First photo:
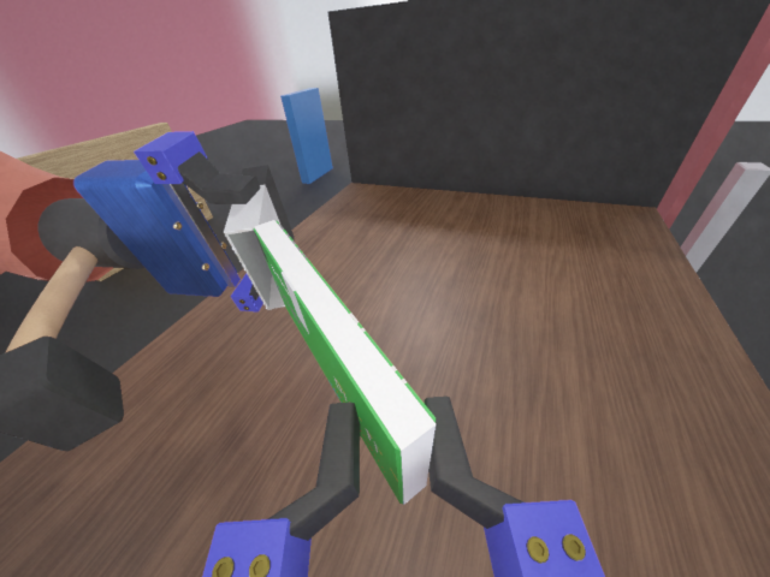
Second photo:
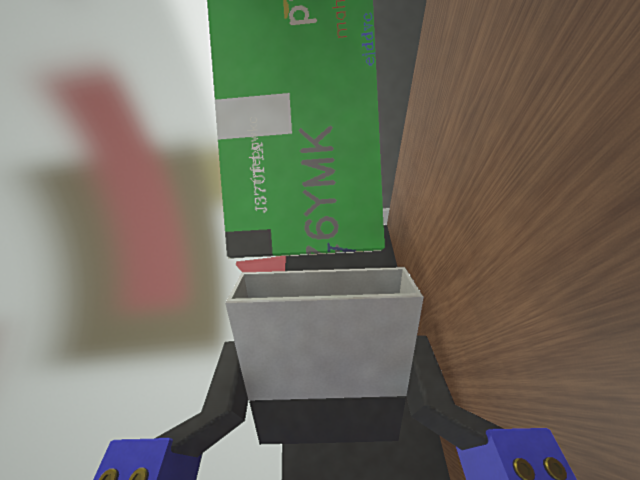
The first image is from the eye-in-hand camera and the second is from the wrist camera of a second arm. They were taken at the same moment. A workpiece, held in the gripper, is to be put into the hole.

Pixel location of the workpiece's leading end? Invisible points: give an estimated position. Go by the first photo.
(281, 267)
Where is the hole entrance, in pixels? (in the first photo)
(263, 273)
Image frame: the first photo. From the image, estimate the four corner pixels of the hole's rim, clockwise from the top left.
(227, 234), (256, 229), (291, 304), (268, 308)
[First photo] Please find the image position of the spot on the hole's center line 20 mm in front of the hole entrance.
(260, 298)
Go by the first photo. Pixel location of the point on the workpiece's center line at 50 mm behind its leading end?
(317, 323)
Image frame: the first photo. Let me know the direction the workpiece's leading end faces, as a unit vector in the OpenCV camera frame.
[-0.55, -0.55, 0.63]
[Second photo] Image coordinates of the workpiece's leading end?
(306, 253)
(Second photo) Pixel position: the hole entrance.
(323, 282)
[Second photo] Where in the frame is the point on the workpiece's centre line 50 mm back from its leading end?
(297, 117)
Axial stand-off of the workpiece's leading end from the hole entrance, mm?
5.1 mm
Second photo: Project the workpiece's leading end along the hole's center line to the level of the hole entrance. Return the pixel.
(307, 265)
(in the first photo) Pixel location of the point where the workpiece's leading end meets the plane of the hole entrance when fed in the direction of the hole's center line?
(281, 261)
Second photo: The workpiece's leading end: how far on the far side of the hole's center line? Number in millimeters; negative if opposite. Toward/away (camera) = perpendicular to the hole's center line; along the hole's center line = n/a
12.6
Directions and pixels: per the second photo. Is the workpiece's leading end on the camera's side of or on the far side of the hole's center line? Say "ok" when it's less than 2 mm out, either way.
Far side
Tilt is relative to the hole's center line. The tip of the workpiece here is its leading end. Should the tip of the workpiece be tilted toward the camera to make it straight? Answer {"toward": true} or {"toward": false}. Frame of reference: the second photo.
{"toward": false}
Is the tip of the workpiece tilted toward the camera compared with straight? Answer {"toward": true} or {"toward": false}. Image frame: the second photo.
{"toward": true}
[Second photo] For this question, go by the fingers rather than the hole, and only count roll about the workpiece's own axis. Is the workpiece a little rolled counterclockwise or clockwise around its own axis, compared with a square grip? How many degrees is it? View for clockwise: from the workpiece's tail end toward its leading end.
Counterclockwise, 1.1°
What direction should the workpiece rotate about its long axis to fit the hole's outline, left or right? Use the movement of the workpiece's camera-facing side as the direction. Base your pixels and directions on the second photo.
Right
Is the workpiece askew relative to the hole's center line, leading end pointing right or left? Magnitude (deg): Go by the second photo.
Right, 0.7°
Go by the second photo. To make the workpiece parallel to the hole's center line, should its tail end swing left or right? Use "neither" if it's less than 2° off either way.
neither
